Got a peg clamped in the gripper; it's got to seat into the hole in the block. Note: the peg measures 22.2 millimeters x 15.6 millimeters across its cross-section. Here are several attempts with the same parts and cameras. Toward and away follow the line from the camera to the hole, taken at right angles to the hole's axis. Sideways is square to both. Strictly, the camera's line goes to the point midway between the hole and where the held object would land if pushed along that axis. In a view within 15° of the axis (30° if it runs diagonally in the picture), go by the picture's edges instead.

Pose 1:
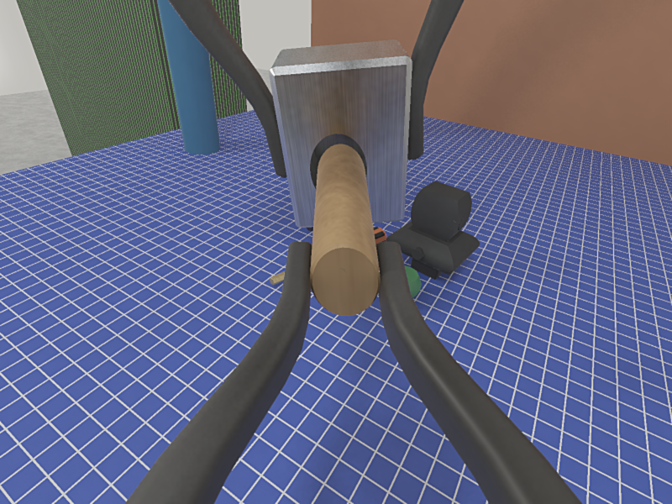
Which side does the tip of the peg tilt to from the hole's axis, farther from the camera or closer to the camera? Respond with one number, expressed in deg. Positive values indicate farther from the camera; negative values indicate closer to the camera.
0
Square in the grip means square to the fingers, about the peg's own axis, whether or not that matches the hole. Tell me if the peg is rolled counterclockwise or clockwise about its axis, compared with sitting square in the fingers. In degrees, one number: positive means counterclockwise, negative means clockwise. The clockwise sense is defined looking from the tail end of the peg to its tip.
5
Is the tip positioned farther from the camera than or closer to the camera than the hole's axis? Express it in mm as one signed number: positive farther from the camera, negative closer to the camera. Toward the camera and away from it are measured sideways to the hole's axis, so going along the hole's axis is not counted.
1.0
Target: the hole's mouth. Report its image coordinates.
(338, 171)
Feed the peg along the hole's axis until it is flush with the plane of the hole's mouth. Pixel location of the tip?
(341, 173)

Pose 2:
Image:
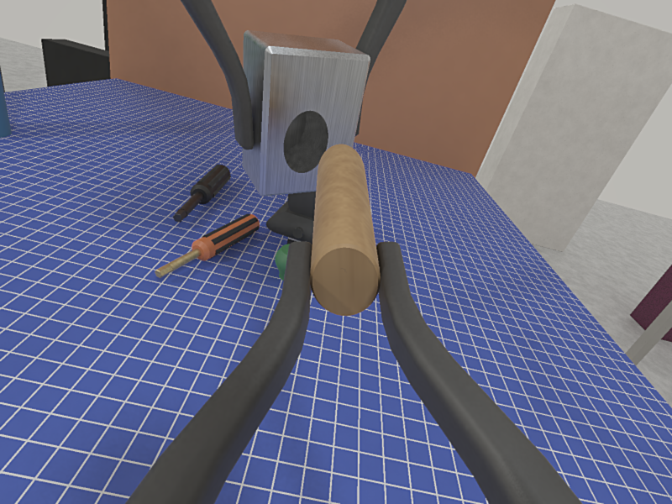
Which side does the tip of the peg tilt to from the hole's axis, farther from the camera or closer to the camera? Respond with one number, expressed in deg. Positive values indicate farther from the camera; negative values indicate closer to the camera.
19
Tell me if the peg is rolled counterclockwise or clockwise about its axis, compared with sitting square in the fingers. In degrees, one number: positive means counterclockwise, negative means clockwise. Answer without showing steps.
3
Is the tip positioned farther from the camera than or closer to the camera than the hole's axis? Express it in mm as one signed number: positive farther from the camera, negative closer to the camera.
-2.2
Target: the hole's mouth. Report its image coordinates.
(306, 143)
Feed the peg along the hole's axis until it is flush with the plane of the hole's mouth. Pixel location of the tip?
(304, 137)
